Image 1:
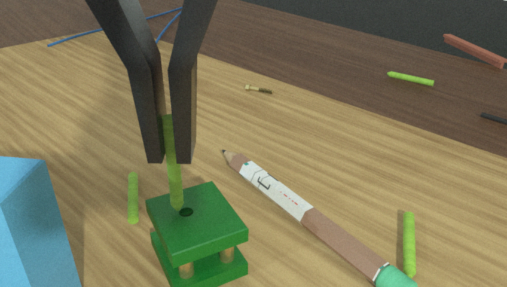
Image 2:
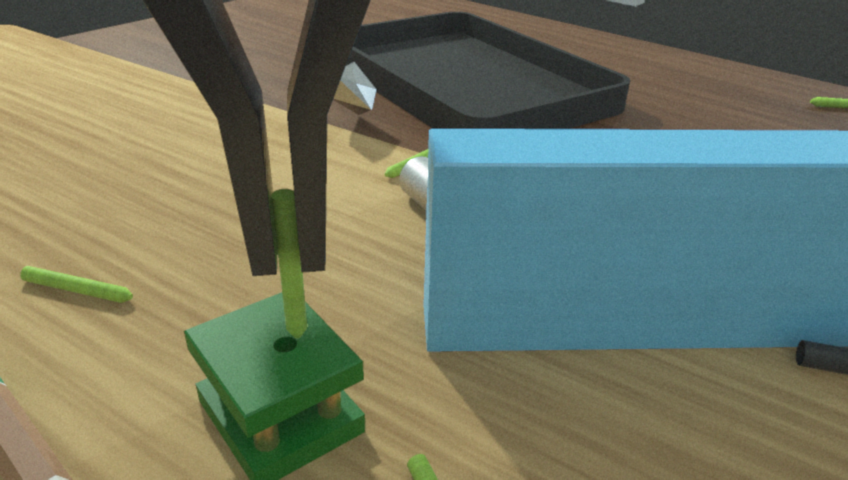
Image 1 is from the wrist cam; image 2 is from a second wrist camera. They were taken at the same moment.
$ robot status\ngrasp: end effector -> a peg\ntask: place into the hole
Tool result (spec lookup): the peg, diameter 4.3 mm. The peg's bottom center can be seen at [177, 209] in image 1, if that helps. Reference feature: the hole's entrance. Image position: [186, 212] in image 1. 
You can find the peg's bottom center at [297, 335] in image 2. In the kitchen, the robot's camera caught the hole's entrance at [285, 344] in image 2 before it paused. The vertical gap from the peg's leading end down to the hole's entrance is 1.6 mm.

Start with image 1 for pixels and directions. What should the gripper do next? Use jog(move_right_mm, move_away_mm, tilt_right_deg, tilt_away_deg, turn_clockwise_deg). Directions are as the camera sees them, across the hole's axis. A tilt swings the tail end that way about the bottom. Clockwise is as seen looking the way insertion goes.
jog(2.7, 0.0, 0, -2, 0)
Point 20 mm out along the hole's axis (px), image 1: [181, 162]
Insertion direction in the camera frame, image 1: [-0.02, 0.86, 0.50]
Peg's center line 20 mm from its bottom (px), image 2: [289, 258]
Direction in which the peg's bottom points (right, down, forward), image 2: [-0.03, 0.82, 0.58]
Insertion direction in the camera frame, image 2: [-0.02, 0.84, 0.55]
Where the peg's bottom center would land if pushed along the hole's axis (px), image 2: [298, 341]
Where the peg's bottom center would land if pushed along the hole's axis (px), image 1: [178, 213]
